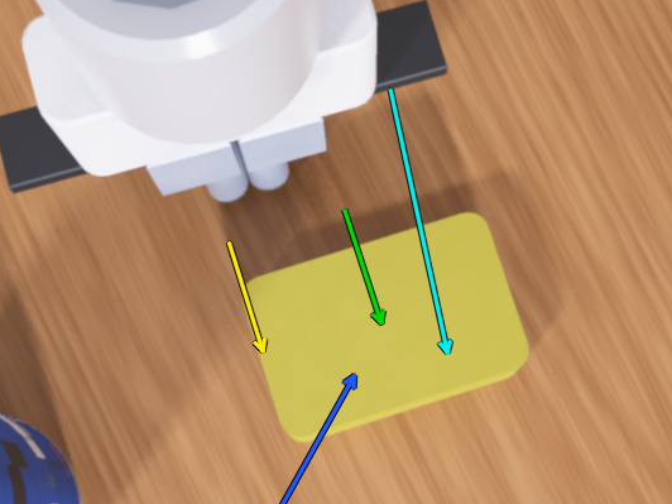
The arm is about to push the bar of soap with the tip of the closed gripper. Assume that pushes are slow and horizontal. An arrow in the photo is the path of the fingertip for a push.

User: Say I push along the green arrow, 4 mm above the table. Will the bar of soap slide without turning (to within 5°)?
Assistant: Yes
